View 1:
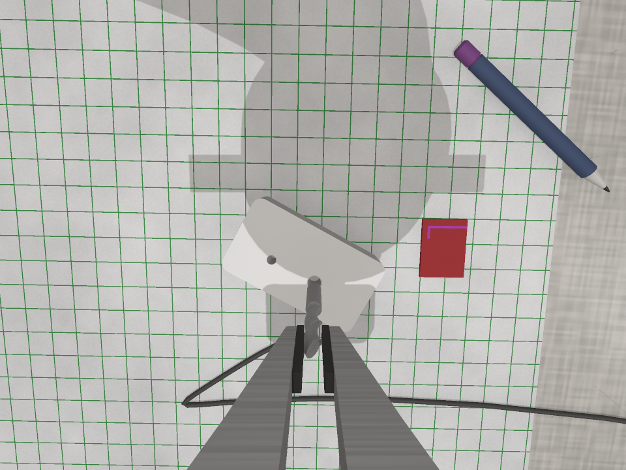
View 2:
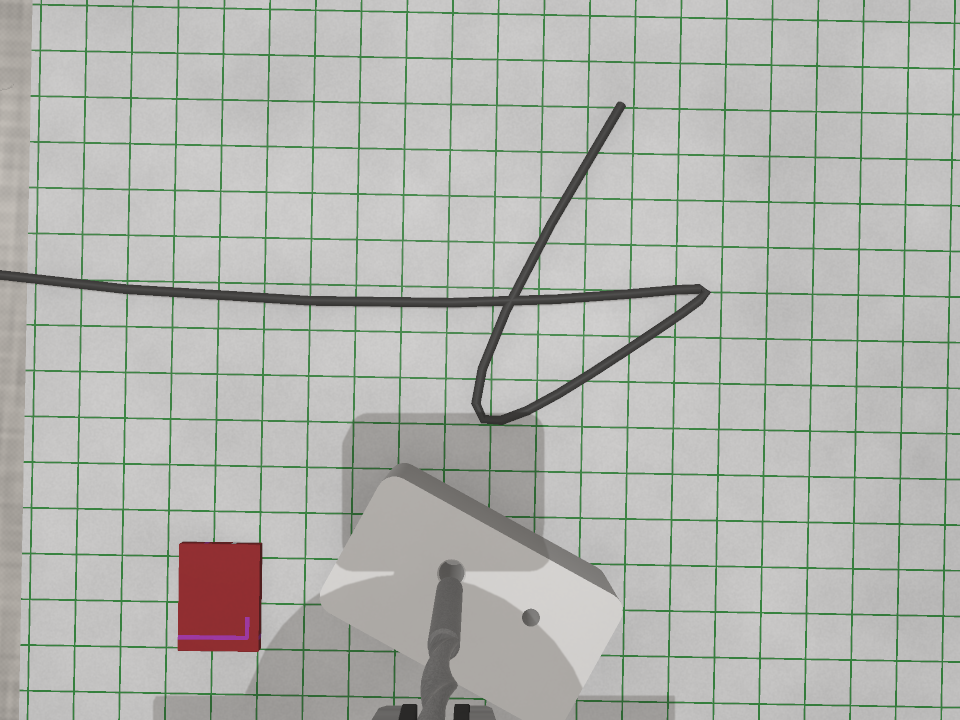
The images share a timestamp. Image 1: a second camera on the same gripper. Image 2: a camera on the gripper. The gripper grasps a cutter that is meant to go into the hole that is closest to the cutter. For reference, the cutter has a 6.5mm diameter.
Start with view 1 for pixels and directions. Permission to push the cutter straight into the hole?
Yes. It's lined up and straight, so slide it straight in.
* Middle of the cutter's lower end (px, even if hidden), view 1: (314, 288)
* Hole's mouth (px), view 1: (314, 282)
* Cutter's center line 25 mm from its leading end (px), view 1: (313, 306)
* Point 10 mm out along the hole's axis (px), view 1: (314, 288)
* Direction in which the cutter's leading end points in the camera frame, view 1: [0.01, -0.15, 0.99]
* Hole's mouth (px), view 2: (451, 573)
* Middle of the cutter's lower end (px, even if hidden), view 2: (449, 588)
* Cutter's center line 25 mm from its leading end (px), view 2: (444, 636)
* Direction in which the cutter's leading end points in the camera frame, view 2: [-0.01, 0.00, 1.00]
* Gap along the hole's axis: 10 mm
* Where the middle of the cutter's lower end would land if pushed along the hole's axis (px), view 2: (451, 573)
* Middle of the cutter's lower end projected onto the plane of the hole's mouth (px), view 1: (314, 282)
